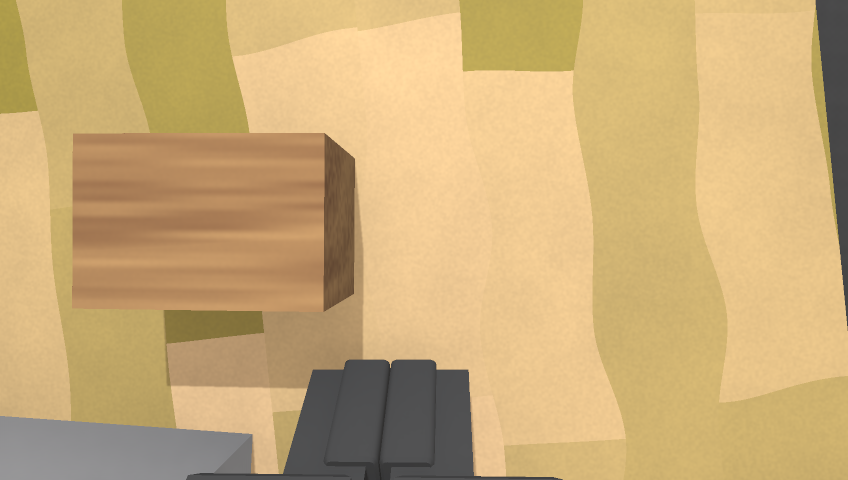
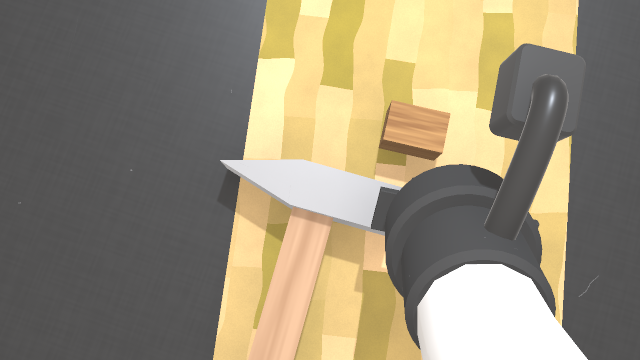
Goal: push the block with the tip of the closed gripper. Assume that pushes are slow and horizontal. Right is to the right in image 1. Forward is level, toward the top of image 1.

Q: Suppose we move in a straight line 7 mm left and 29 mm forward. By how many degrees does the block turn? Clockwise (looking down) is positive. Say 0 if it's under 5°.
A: -37

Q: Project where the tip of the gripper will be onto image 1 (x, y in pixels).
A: [356, 234]

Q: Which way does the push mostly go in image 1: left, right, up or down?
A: up

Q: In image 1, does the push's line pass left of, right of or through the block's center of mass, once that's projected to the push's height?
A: Right of it
